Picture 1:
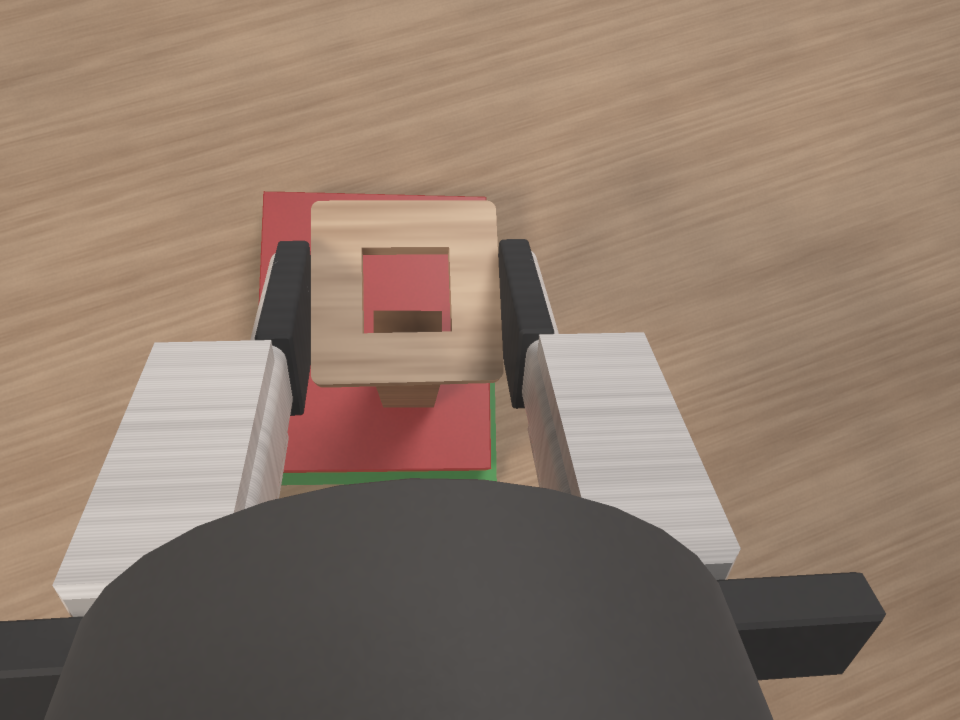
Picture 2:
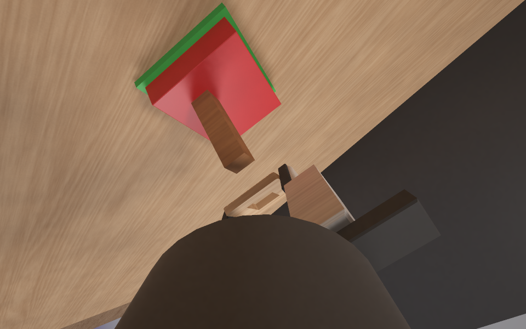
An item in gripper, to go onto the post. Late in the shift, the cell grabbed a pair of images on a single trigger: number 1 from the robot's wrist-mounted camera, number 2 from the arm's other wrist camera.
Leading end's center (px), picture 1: (406, 295)
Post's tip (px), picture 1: (407, 343)
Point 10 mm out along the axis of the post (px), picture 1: (407, 333)
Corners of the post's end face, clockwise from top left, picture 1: (373, 310), (441, 310), (442, 377), (372, 377)
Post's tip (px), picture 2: (240, 163)
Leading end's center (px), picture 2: (260, 195)
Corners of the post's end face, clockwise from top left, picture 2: (224, 167), (244, 152), (255, 160), (236, 173)
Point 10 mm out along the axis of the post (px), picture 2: (247, 177)
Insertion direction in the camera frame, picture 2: [-0.47, -0.77, 0.43]
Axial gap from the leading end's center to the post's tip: 22 mm
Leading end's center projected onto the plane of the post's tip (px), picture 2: (244, 165)
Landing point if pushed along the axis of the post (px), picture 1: (407, 322)
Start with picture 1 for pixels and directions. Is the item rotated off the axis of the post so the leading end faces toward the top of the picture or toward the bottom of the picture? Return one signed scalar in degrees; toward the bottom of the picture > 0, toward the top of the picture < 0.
0
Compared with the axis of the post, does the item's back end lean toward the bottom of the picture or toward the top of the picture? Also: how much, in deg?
0 degrees
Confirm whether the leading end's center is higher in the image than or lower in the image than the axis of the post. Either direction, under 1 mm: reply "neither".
Higher
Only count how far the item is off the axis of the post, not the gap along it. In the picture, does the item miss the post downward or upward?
It misses upward in the picture.
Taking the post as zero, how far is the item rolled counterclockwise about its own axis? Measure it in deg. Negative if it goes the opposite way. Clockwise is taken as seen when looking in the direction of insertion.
+2
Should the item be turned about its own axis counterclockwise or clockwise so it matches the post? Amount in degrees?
2 degrees clockwise
